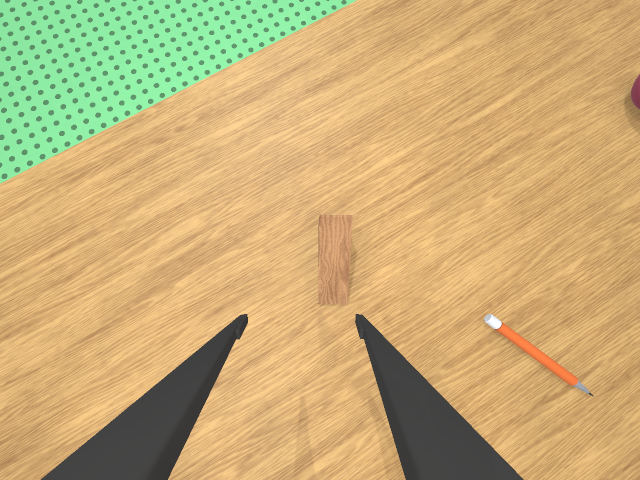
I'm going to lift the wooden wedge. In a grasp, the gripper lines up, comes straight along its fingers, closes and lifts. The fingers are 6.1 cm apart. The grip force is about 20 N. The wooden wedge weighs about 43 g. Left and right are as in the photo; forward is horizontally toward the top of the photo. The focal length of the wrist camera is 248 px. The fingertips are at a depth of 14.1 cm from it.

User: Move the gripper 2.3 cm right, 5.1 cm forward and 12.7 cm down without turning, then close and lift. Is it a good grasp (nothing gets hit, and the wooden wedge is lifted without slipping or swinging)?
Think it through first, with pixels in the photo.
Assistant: Open fingertips: (301, 249) and (356, 249)
Their height above the table: 0.4 cm
Way in: clear.
The fingers overlap it by 2.7 cm from their tips.
Width at the pads: 3.1 cm
Once gripped, the pads press on it head-on.
Weight: about 43 g
Center of mass: (333, 250)
The pads can hold that.
Answer: Yes

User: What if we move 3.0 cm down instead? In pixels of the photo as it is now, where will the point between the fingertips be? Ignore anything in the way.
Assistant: (304, 310)

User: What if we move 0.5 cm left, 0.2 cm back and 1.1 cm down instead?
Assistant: (295, 318)

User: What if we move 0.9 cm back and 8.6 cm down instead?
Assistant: (306, 310)

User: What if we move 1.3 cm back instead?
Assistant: (301, 341)
